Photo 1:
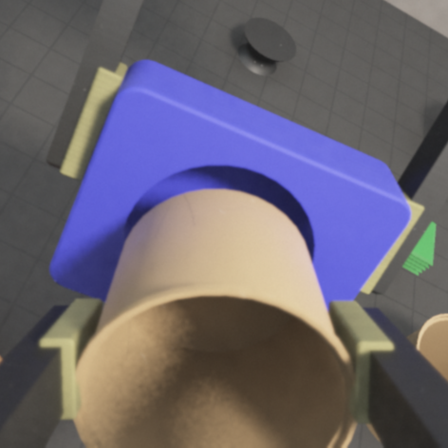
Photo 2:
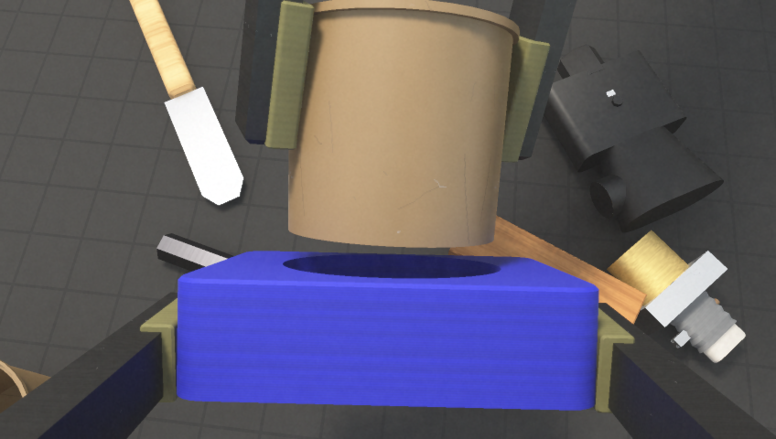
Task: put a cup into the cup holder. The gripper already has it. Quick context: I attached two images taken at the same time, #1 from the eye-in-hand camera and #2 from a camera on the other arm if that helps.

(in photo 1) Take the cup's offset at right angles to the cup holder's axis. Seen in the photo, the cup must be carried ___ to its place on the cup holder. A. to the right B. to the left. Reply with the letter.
A

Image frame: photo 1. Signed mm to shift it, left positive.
-1 mm

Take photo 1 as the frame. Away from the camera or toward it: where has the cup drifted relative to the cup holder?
Away from it

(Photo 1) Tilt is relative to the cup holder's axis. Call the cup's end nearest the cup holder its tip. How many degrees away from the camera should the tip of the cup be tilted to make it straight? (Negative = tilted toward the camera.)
-4°
